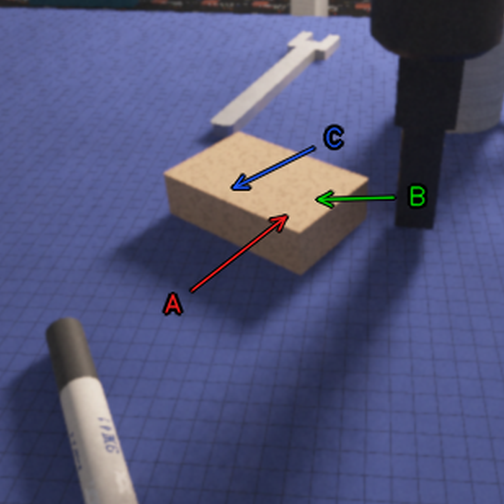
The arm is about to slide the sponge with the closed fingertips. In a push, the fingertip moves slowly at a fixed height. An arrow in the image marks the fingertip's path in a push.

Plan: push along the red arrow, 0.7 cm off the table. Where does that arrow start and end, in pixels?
From (192, 290) to (285, 217)

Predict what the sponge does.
It slides, and turns counterclockwise by about 30° (seen from above).
